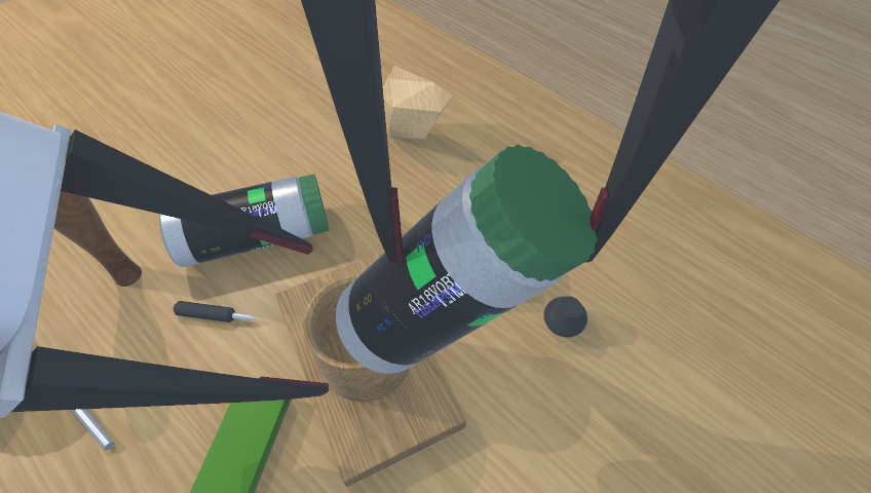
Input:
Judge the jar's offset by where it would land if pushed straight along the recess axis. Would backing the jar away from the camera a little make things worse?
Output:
No

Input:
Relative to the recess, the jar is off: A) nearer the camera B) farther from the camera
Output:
A

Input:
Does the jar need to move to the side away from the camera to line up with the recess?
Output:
Yes

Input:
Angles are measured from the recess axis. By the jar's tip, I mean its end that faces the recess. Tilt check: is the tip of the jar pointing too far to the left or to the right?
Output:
left

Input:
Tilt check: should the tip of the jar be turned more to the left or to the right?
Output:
right

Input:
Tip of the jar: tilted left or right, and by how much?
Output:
Left by 32°

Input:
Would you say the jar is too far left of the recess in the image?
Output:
No

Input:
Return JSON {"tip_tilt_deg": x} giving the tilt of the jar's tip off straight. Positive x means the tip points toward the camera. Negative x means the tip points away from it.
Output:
{"tip_tilt_deg": -11}

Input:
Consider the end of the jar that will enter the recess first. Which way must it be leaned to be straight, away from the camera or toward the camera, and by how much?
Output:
Toward the camera, 11°

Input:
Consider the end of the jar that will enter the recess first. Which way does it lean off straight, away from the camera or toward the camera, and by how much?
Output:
Away from the camera, 11°
